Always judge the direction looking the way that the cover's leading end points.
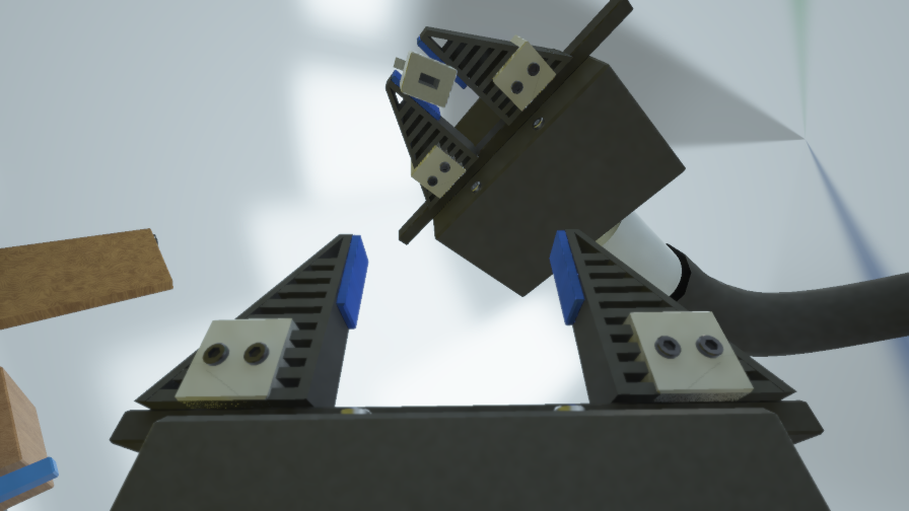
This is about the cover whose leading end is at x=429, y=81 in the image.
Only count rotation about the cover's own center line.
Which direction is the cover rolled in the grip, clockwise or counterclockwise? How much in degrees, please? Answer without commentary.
21 degrees clockwise
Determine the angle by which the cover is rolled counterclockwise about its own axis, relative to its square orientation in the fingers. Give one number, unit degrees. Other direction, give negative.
-21
